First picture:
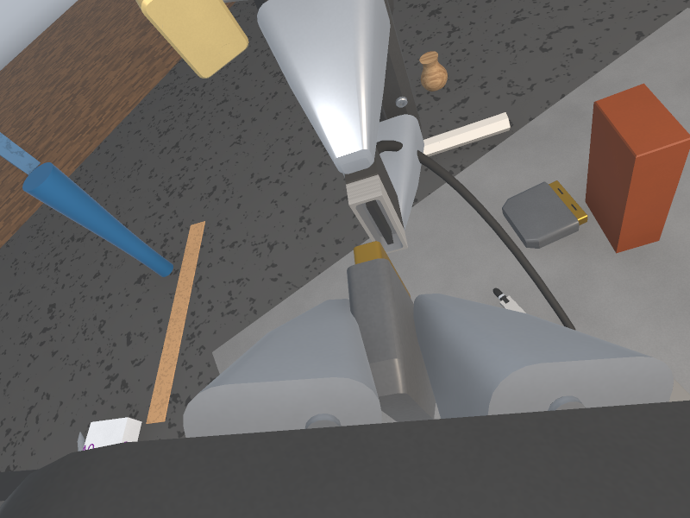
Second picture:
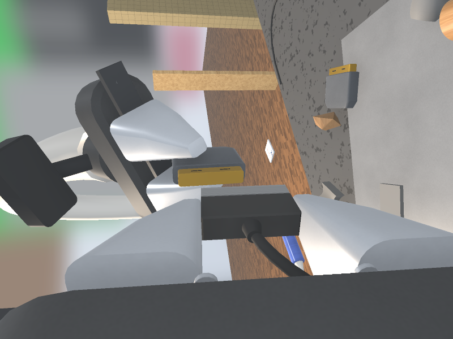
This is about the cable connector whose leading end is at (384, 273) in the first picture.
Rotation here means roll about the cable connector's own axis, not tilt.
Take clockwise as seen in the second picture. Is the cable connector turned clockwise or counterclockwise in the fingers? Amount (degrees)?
Clockwise, 22°
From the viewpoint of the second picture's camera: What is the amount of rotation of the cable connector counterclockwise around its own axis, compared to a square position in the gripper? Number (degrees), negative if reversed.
-22
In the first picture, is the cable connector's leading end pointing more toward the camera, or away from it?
Away
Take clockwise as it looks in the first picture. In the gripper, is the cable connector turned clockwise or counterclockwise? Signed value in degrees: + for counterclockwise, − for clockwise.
22
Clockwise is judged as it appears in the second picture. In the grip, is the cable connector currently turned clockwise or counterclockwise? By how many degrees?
Clockwise, 22°
